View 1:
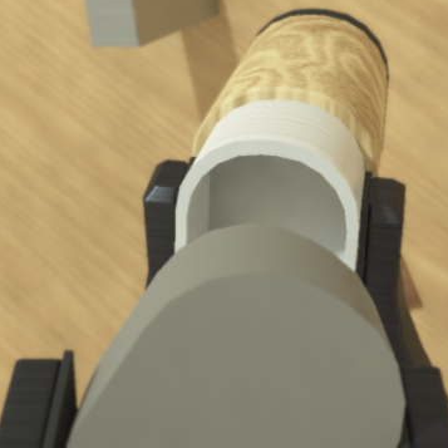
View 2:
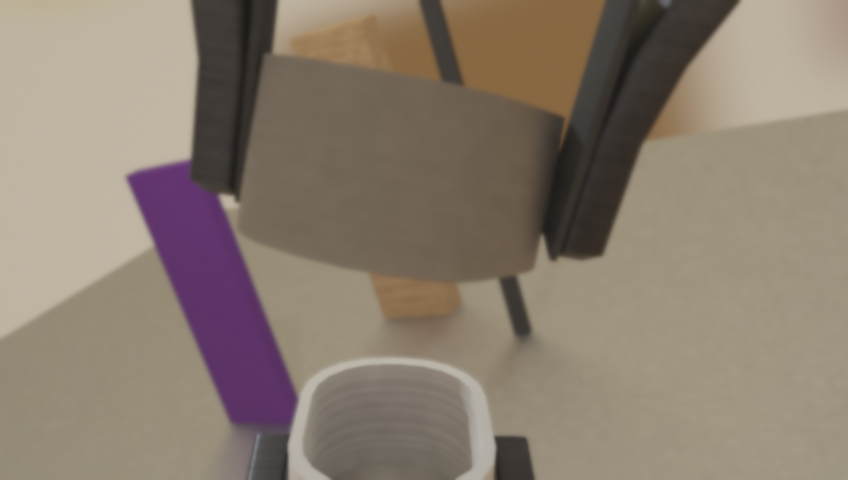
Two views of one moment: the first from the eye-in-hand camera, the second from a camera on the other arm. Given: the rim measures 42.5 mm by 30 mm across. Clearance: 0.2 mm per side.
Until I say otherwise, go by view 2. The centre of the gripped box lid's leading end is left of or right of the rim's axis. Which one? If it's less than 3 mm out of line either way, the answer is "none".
none
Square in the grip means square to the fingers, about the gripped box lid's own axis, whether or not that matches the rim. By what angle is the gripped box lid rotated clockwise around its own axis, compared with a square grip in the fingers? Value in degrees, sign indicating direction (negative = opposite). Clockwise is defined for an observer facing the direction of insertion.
+31
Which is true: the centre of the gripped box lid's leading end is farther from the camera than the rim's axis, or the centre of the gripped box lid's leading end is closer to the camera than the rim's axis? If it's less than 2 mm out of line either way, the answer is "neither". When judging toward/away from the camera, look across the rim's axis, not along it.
closer
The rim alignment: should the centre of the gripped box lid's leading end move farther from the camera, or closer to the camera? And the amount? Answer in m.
0.0044 m farther
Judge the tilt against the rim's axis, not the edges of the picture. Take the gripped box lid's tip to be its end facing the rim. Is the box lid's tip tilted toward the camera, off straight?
Yes.
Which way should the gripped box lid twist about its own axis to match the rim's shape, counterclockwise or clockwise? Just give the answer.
counterclockwise
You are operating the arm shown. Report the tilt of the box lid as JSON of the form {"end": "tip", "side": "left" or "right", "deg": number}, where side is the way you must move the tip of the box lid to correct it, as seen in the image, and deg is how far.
{"end": "tip", "side": "right", "deg": 9}
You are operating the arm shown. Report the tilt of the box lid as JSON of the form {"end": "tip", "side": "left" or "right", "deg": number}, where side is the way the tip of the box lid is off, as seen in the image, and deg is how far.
{"end": "tip", "side": "left", "deg": 9}
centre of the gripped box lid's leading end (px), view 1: (230, 380)
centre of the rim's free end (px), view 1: (264, 260)
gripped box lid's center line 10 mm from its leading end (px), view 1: (229, 411)
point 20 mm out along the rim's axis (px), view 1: (244, 321)
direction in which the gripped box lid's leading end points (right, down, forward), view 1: [-0.05, -0.19, 0.98]
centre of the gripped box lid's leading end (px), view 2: (394, 248)
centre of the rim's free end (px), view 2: (393, 418)
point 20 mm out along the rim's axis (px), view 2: (396, 296)
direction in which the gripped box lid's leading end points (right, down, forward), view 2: [-0.19, 0.97, 0.13]
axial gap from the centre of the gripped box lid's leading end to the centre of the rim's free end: 0.0290 m
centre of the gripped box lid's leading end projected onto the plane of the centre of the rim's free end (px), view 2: (389, 433)
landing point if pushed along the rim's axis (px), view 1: (260, 284)
